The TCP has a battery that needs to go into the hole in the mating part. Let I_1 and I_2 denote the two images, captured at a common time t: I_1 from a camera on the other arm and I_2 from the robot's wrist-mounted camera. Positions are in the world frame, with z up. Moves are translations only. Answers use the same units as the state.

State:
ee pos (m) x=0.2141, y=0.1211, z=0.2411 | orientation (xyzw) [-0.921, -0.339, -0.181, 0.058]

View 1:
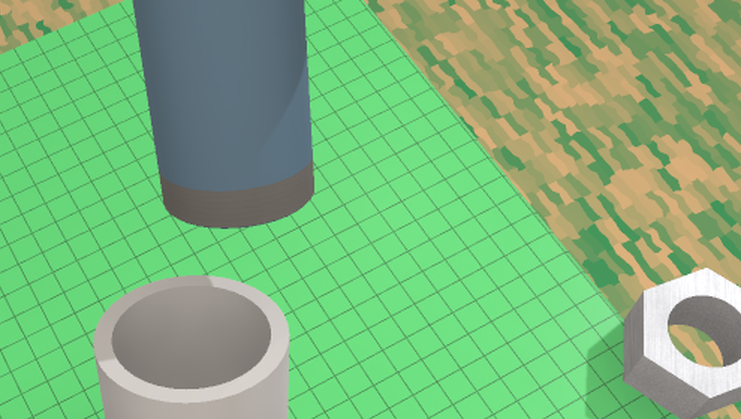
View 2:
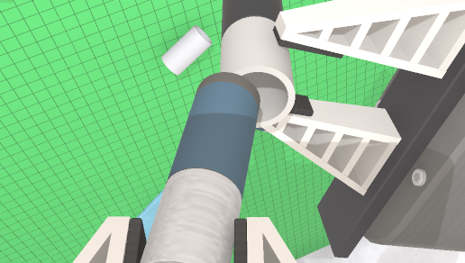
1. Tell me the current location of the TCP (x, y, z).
x=0.2141, y=0.1211, z=0.2411
